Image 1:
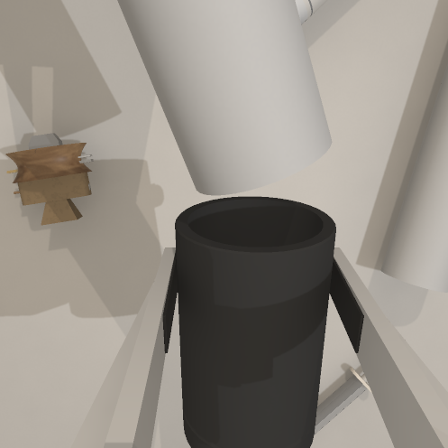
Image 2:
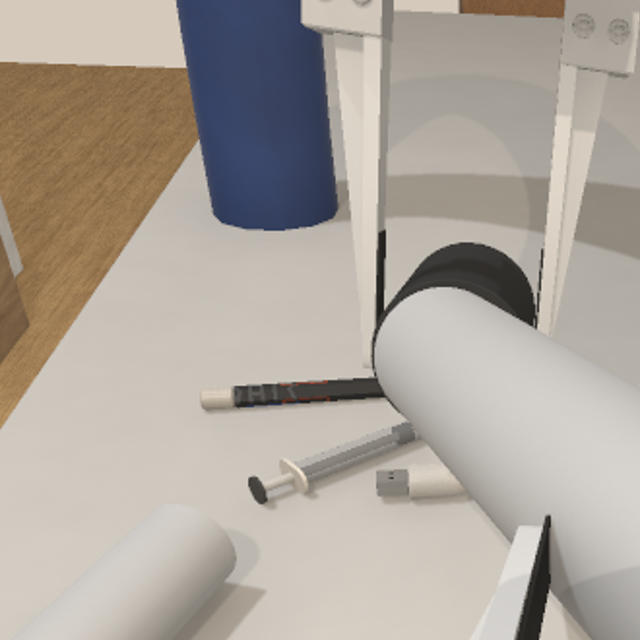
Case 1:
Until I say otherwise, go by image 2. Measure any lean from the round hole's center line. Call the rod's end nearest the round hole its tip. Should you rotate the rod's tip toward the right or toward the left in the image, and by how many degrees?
Toward the right, 21°
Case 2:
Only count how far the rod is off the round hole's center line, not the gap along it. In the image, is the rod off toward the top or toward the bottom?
Top
